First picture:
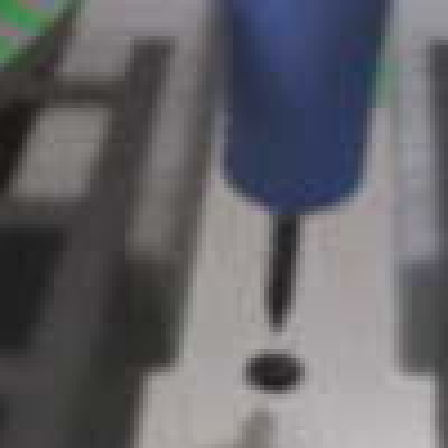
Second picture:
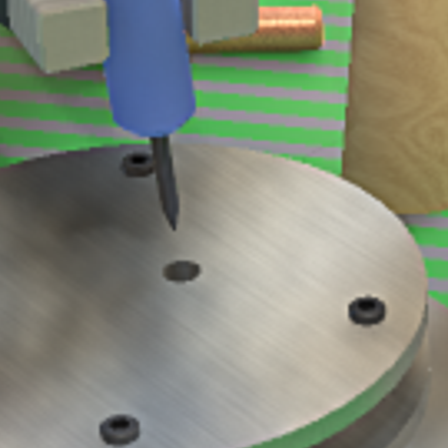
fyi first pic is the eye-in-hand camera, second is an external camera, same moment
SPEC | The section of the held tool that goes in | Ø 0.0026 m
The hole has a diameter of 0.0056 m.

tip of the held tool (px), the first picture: (275, 334)
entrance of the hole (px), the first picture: (274, 372)
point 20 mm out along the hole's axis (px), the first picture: (278, 201)
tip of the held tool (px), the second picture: (174, 230)
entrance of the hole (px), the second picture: (181, 271)
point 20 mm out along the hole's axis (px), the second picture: (170, 148)
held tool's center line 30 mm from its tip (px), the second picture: (142, 40)
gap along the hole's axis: 6 mm
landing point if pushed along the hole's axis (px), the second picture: (177, 267)
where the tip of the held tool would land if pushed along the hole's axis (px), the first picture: (274, 382)
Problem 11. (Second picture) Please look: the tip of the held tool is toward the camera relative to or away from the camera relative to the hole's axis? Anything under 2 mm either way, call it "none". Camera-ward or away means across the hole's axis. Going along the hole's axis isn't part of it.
none
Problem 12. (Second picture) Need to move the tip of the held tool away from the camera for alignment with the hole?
no
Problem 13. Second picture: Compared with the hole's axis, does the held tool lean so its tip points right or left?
right
